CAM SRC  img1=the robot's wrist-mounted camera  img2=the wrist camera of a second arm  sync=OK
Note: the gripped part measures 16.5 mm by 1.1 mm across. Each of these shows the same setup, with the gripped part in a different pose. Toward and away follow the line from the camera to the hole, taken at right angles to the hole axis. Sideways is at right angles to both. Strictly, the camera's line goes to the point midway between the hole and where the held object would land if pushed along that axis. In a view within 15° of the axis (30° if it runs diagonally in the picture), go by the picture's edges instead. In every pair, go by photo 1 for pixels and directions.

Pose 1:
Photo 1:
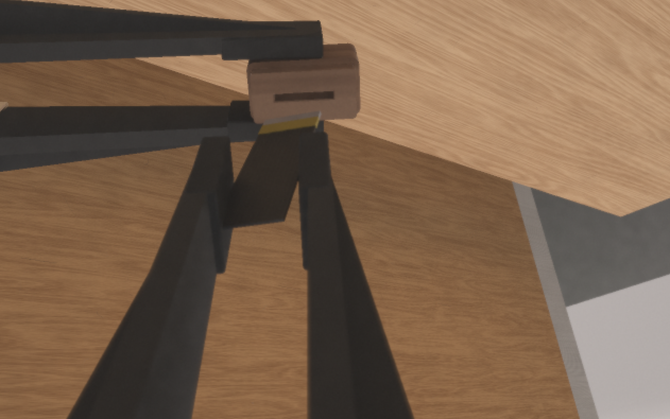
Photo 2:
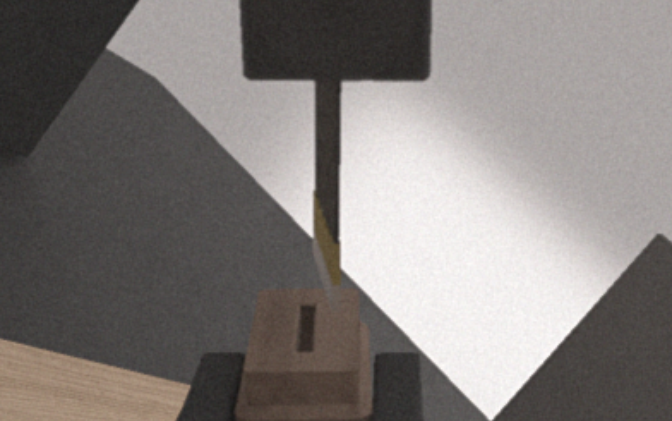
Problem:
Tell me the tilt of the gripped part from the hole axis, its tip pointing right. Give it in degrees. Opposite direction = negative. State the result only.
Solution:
8
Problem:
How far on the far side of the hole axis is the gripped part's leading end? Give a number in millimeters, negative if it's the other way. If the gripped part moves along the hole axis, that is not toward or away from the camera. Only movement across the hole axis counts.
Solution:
4
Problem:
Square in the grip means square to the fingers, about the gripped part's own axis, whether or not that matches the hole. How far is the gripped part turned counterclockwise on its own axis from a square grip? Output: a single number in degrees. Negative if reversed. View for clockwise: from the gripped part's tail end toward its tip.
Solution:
11
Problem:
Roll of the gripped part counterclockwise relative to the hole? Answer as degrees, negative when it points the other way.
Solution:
10
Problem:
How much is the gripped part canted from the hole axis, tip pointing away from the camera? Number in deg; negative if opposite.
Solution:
-3
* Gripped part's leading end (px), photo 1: (293, 117)

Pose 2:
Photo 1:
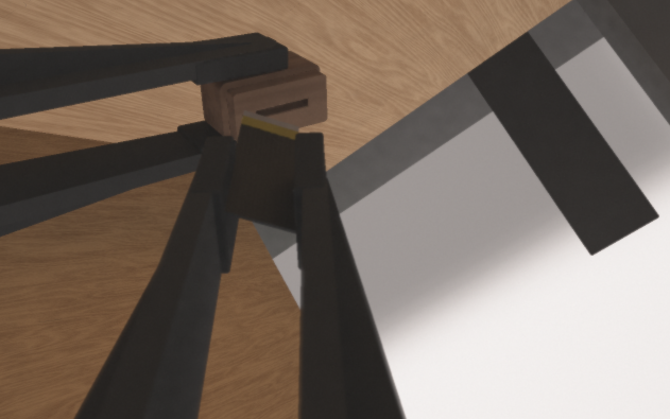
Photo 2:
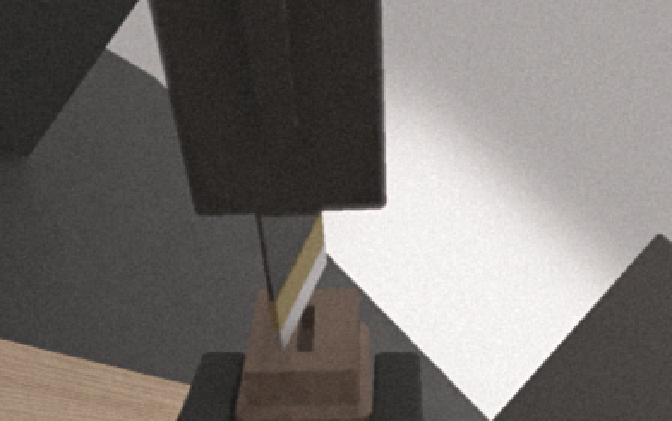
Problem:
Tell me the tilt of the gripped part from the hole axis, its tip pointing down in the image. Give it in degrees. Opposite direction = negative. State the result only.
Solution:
-18
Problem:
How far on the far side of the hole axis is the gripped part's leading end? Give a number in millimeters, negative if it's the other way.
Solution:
-5
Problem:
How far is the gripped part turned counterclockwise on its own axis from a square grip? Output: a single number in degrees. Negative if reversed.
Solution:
-21
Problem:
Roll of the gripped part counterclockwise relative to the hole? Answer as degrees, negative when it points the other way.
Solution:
-21
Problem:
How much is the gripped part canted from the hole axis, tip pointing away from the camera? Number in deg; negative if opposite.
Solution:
23
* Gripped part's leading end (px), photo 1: (271, 120)

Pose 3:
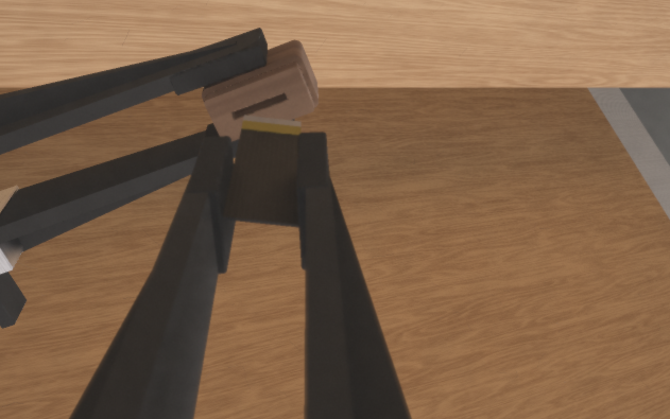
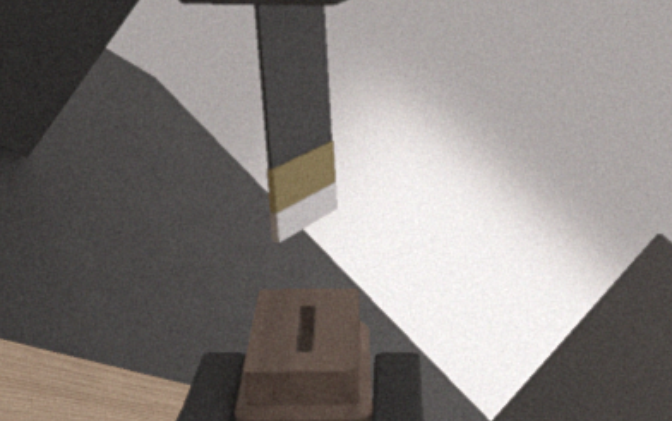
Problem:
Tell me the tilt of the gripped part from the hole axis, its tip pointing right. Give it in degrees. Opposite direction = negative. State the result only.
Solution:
1
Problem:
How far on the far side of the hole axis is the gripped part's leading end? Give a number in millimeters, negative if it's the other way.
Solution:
-2
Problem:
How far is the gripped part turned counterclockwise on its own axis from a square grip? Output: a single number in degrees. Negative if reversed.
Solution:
-10
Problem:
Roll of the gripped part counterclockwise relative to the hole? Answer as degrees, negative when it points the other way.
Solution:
-28
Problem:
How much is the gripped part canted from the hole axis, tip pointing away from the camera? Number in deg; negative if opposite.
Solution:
2
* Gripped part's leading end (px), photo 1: (272, 120)

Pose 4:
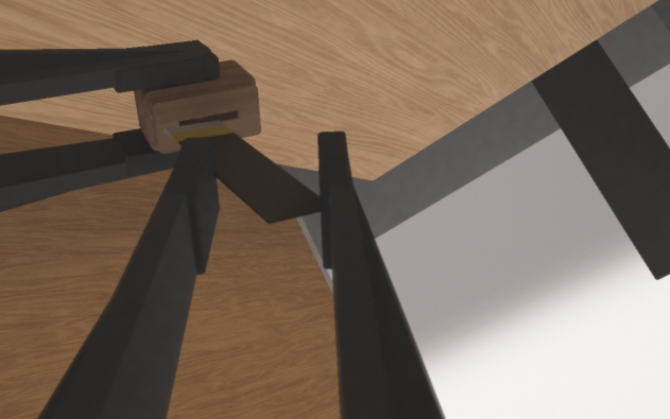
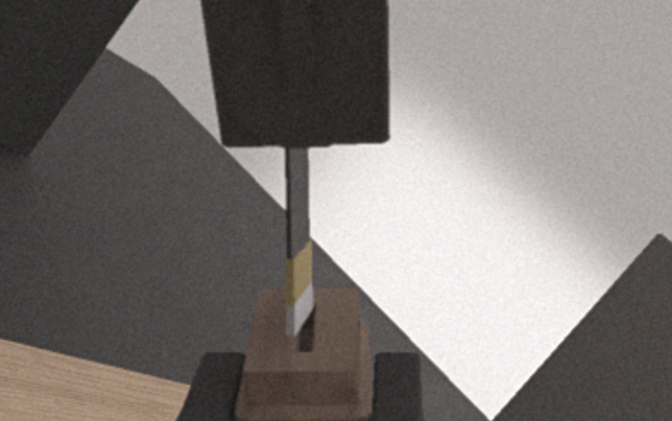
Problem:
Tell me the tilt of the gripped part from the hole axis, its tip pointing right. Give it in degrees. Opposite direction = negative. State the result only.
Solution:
-9
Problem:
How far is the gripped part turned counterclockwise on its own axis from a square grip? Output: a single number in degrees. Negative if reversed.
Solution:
-7
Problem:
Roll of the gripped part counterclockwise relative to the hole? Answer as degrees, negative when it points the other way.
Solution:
-6
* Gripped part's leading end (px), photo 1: (192, 126)

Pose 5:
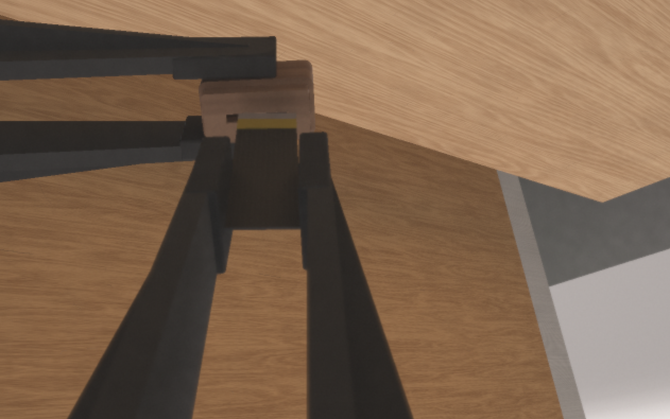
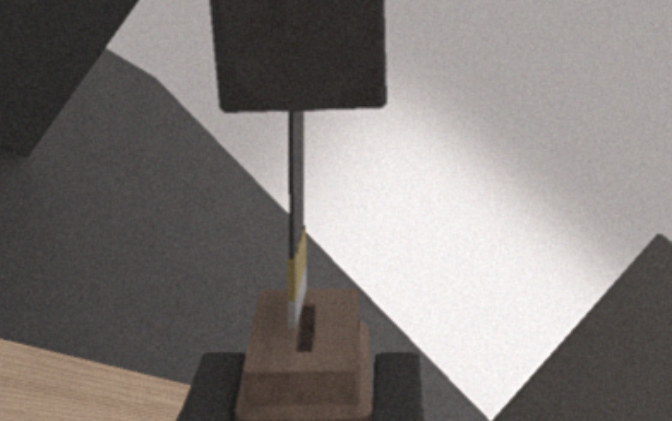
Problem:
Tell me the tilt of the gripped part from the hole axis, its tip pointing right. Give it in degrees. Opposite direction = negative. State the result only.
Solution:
-1
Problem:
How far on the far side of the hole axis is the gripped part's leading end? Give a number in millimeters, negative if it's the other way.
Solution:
-2
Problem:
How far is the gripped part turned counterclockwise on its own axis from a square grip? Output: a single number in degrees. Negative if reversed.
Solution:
-3
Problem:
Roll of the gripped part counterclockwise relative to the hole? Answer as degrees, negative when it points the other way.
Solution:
-3
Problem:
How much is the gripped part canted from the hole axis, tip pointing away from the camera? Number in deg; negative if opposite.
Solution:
-2
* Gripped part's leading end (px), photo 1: (267, 114)

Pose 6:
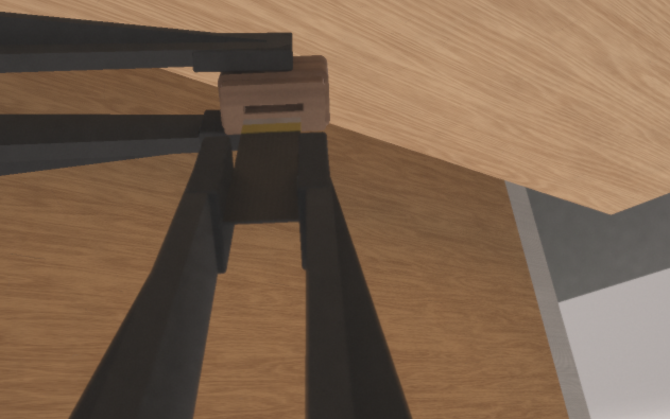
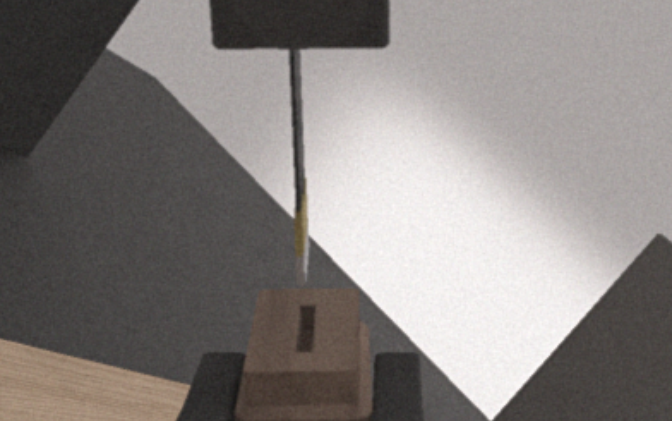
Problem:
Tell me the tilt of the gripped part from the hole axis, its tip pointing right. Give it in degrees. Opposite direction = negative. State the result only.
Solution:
0
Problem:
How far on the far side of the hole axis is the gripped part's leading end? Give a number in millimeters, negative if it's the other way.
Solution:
0
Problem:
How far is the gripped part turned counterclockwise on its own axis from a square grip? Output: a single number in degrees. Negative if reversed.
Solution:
0
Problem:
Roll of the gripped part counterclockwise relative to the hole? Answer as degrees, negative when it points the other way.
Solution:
0
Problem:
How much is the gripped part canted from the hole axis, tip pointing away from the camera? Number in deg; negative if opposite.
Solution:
0
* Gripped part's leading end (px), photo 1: (272, 120)
